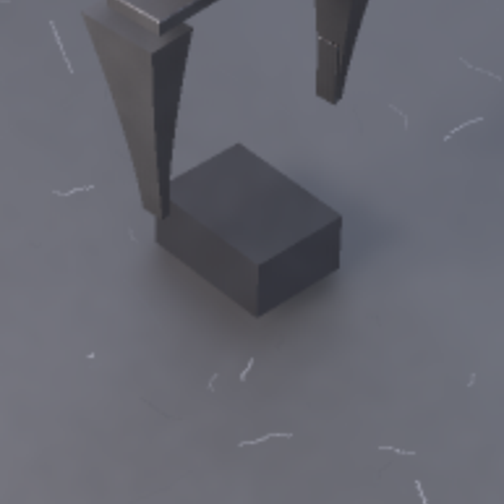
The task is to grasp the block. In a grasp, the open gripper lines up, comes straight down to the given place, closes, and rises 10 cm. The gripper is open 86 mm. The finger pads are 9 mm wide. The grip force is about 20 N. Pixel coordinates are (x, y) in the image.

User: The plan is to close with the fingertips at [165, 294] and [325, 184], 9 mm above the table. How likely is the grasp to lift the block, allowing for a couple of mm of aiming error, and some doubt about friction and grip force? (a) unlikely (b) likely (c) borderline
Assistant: b
